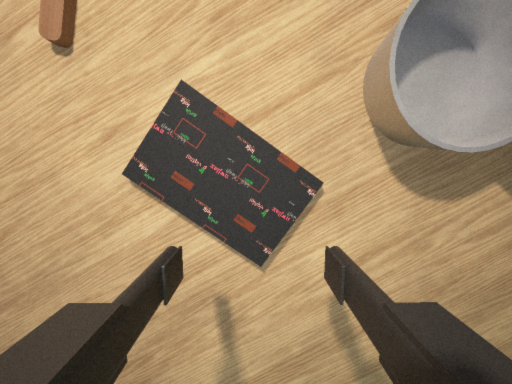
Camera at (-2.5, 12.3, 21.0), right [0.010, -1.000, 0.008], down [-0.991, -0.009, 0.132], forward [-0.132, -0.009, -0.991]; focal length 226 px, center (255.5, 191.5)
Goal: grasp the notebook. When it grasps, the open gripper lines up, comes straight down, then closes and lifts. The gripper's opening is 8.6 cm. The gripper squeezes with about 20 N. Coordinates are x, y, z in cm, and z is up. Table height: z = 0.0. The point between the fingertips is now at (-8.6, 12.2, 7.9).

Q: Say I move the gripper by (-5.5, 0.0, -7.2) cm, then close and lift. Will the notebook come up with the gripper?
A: No.
